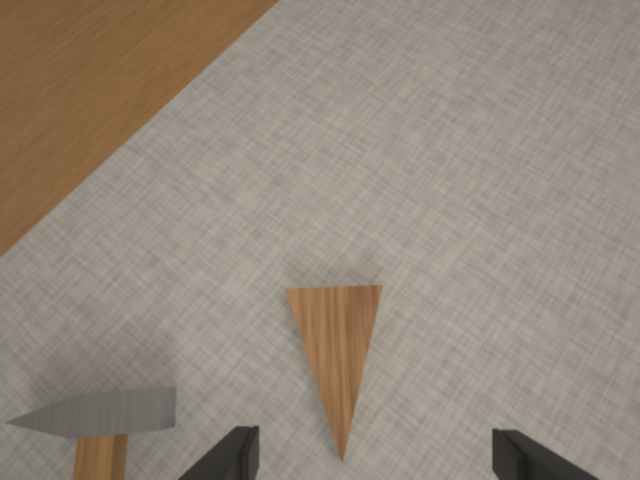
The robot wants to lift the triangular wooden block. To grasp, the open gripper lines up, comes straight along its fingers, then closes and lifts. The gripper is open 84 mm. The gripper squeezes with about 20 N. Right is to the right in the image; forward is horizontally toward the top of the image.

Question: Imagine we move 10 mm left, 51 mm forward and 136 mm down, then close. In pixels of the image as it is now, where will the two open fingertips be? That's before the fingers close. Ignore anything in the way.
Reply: (281, 343) and (396, 343)

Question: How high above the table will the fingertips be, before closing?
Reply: 25 mm

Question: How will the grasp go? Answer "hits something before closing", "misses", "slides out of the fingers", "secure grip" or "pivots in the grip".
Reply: misses

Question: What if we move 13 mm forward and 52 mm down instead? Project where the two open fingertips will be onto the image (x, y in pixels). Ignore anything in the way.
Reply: (278, 402) and (448, 404)

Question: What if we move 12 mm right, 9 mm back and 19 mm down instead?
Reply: (295, 464) and (507, 467)

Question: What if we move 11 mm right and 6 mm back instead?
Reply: (288, 464) and (524, 468)

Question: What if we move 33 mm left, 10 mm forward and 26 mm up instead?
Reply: (142, 423) and (410, 426)

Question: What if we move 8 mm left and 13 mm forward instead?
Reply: (240, 406) and (464, 408)

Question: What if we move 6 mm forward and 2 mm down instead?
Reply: (261, 428) and (487, 431)
